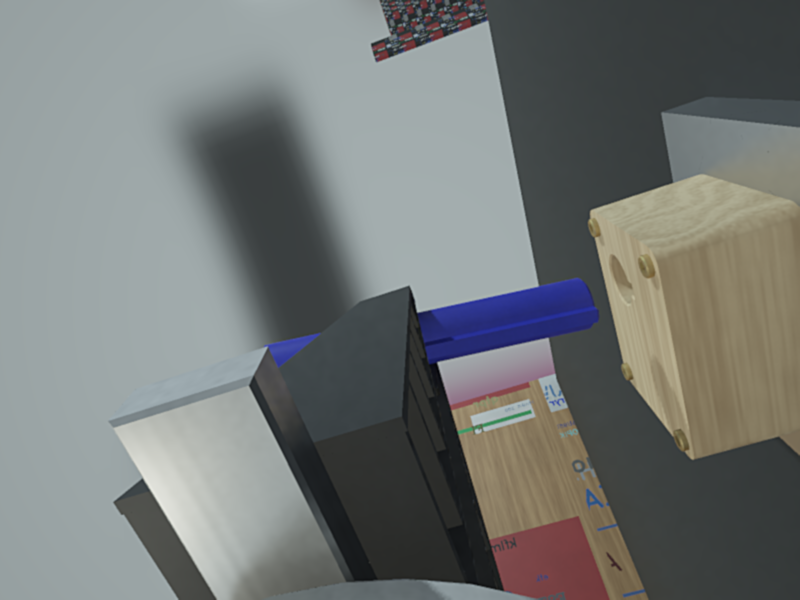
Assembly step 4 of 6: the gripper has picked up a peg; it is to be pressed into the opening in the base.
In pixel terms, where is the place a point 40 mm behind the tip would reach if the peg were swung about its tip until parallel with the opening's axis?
x=457, y=342
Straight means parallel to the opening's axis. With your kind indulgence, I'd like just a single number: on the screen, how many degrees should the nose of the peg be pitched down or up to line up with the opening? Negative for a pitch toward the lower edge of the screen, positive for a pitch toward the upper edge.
+5°
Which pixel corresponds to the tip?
x=585, y=303
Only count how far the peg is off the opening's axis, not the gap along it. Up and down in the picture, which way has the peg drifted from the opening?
Down
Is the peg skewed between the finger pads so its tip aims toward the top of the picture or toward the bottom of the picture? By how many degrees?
Down, 9°
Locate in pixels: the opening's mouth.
x=619, y=280
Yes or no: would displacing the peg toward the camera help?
No
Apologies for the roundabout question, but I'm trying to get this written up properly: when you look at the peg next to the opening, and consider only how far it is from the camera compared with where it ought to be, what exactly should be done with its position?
Move it farther from the camera
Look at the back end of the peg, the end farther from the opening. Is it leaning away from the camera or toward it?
Toward it
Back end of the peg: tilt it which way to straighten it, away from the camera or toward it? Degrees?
Away from the camera, 10°
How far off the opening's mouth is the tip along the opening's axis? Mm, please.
13.2 mm
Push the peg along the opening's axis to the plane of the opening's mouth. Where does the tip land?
x=629, y=289
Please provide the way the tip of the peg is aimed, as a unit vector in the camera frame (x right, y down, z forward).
[0.98, -0.21, 0.05]
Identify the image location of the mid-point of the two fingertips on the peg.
x=399, y=333
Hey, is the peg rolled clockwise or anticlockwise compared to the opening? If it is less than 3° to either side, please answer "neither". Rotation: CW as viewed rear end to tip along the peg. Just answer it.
neither
